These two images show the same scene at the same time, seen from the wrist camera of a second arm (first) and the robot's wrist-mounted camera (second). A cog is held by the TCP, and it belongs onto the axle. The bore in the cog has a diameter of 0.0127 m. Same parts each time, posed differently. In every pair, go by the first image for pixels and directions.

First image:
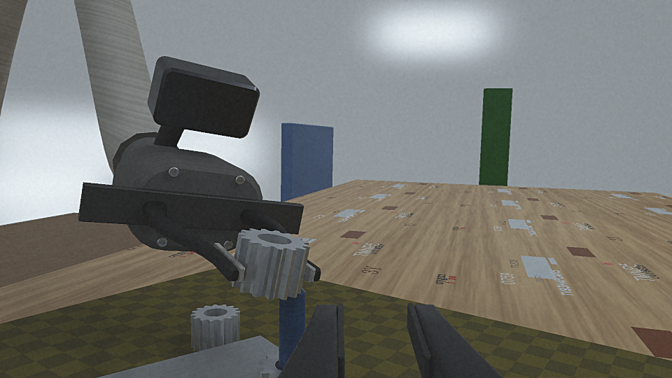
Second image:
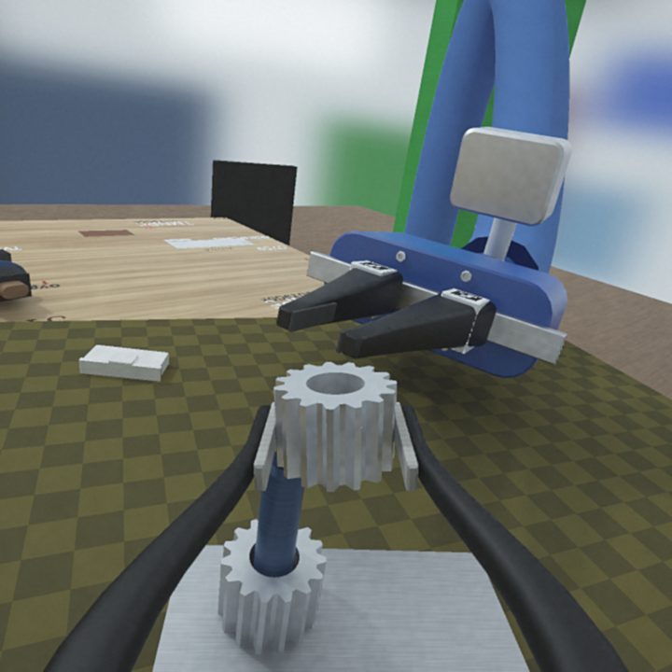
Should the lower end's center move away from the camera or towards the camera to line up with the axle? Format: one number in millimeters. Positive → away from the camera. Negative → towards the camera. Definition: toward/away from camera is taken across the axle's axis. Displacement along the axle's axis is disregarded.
4.3

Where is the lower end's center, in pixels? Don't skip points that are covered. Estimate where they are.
(265, 285)

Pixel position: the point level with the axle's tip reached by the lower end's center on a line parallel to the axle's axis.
(265, 292)

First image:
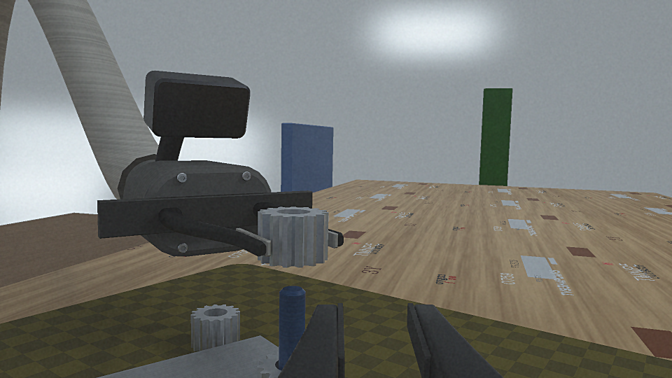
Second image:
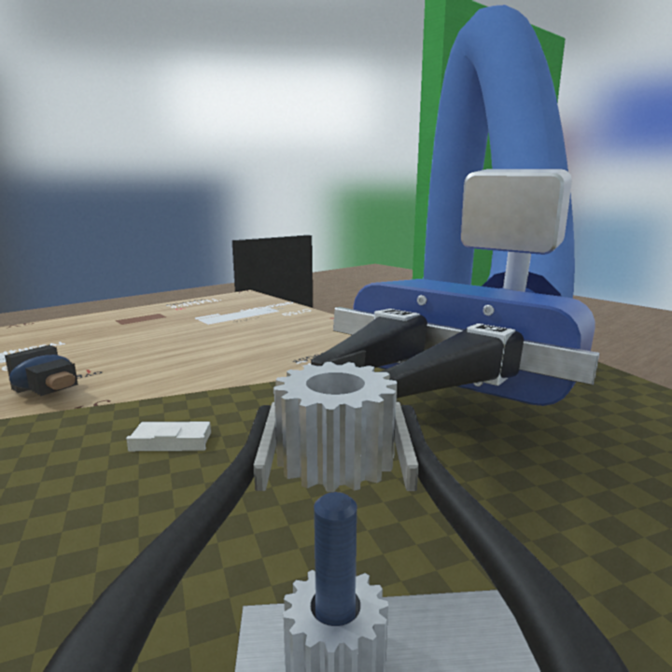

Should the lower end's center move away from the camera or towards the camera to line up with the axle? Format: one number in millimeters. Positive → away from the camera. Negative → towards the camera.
0.0

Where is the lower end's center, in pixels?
(292, 258)

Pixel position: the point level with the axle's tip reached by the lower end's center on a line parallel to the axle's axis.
(292, 288)

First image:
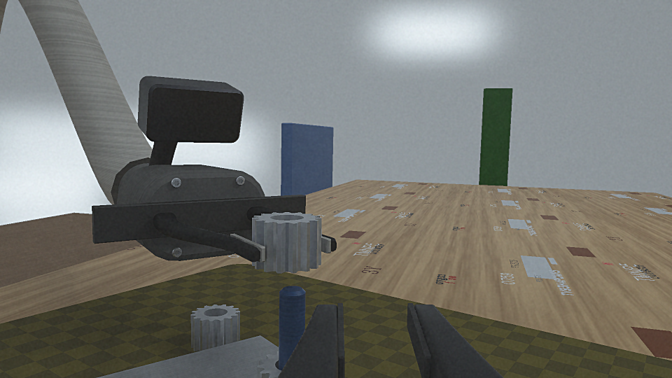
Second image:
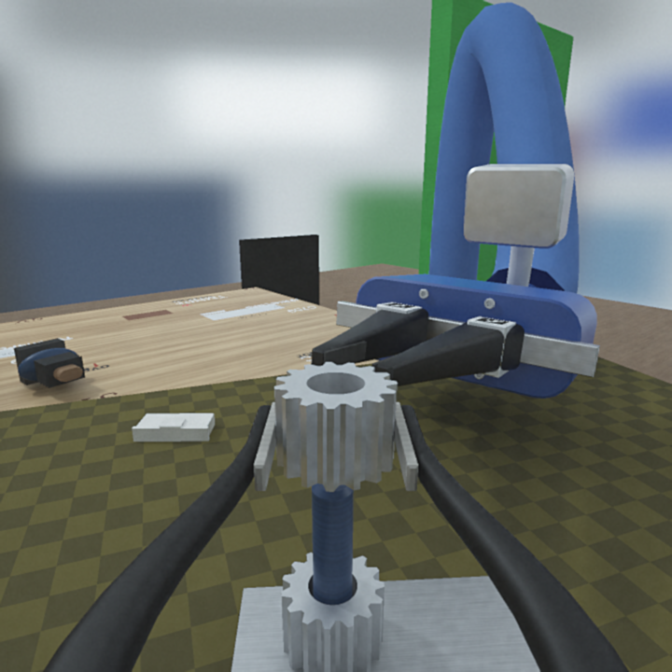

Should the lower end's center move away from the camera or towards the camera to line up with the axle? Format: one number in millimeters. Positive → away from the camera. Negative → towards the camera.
-2.8

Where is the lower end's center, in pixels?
(286, 264)

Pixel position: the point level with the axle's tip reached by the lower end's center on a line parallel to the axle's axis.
(286, 286)

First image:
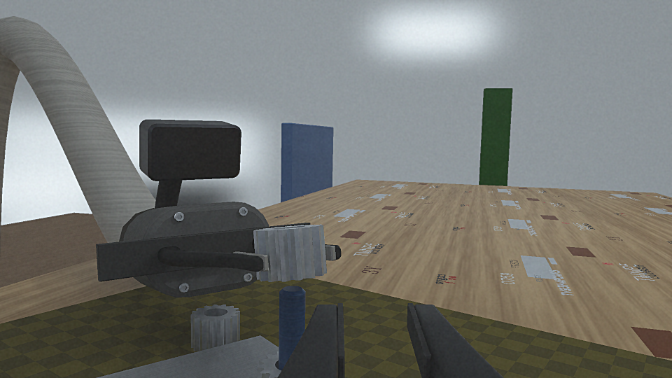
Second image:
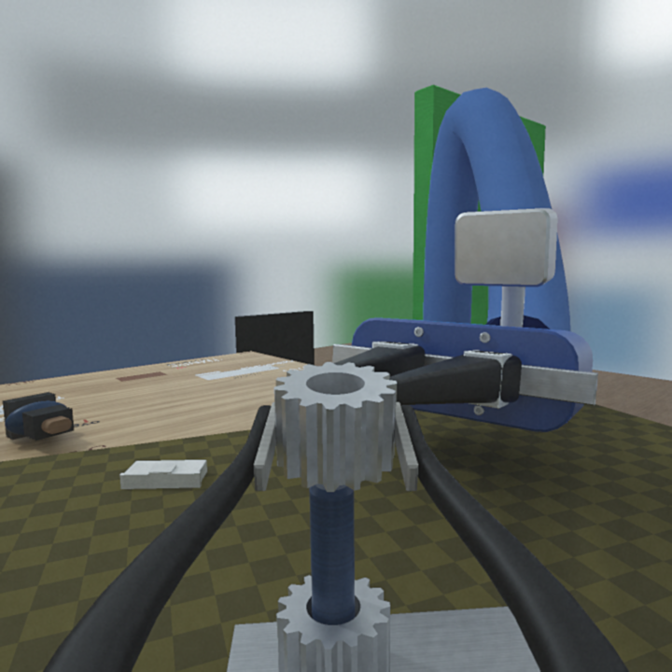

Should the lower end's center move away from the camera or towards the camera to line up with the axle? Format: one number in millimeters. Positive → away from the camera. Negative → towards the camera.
1.6

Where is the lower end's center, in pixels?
(292, 275)

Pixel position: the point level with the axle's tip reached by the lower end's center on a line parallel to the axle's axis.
(291, 289)

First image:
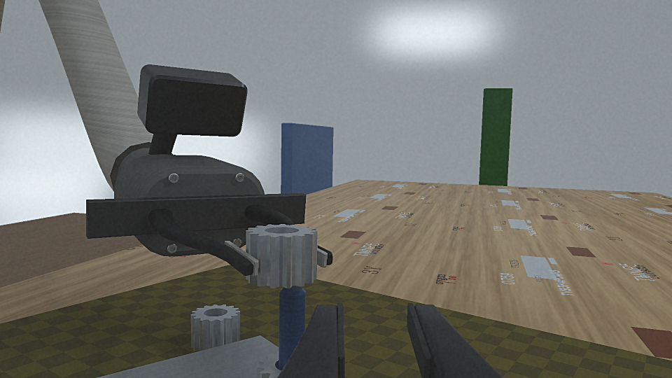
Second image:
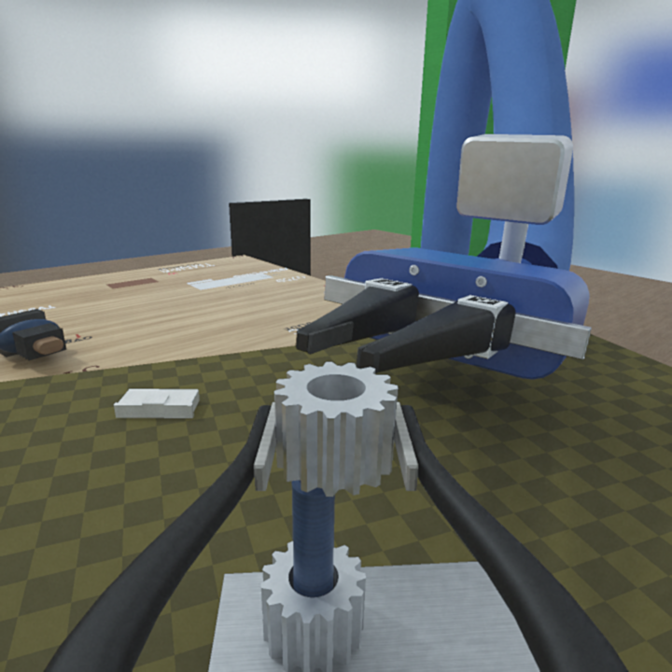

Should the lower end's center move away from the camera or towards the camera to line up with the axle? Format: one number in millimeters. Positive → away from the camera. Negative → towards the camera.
2.4

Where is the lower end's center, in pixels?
(281, 277)

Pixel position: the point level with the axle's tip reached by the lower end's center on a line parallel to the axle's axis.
(281, 290)

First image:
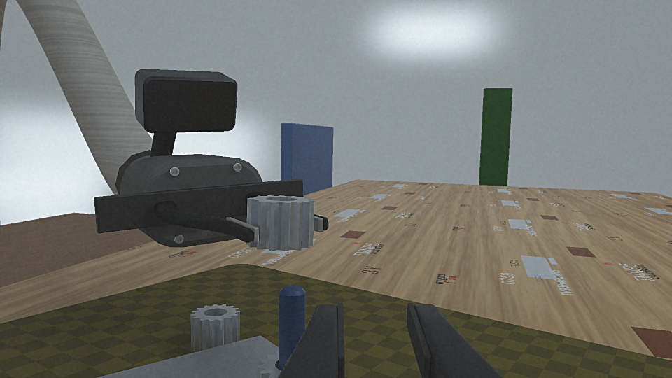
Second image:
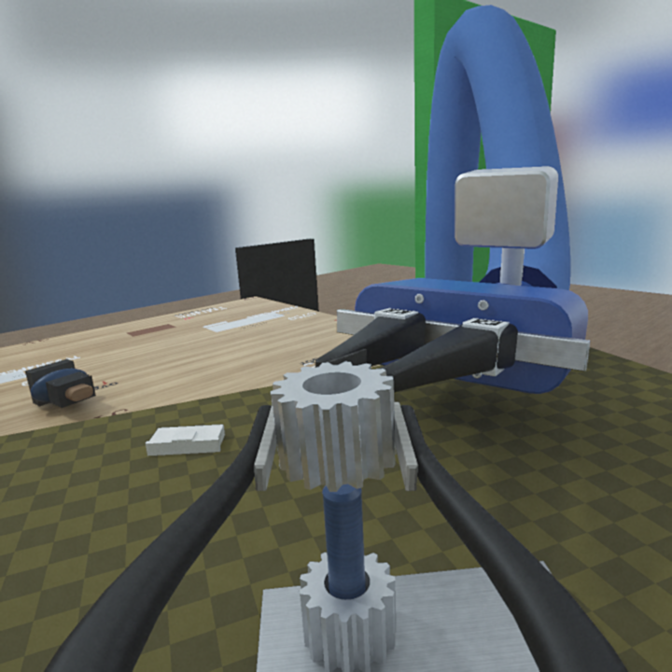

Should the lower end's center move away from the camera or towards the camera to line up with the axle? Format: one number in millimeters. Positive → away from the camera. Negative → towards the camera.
-10.1

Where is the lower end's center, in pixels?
(279, 244)

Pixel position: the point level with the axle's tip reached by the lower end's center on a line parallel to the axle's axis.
(279, 281)
